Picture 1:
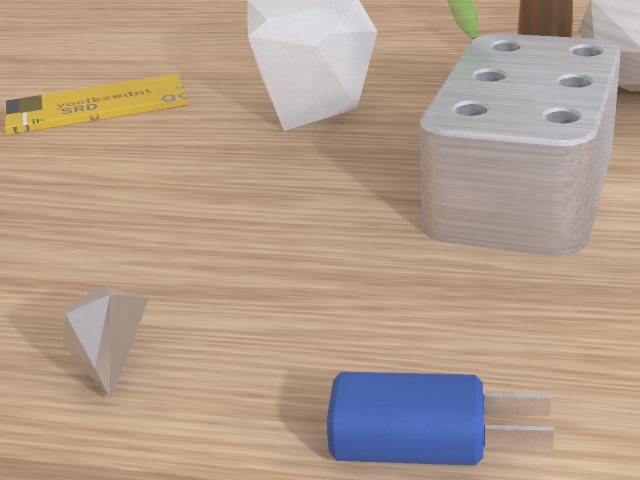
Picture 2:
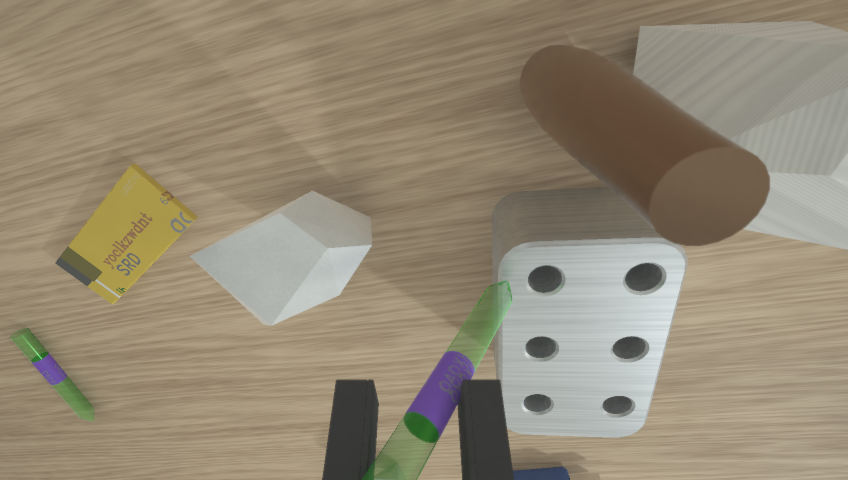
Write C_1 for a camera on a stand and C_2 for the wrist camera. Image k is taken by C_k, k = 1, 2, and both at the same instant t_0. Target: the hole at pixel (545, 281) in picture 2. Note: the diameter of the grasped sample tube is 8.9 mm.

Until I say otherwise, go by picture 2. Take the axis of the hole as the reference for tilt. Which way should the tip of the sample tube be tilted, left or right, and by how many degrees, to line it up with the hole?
Left, 21.5 degrees

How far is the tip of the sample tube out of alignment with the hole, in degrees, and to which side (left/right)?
21.5 degrees, right

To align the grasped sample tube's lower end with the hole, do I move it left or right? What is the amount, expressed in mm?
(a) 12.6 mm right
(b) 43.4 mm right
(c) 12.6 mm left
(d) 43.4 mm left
a

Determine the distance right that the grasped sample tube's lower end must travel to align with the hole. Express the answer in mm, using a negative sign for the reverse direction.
12.6
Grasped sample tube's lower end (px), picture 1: x=474, y=38
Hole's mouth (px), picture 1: x=505, y=45
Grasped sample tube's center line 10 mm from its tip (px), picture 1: x=465, y=15
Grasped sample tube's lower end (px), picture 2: x=506, y=283
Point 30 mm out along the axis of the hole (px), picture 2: x=564, y=346
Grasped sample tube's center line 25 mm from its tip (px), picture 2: x=479, y=328
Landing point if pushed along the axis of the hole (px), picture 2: x=505, y=279
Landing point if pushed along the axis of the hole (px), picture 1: x=474, y=43

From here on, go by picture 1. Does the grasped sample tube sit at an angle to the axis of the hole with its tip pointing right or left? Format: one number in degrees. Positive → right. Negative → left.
21.4

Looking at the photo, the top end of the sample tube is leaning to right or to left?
left
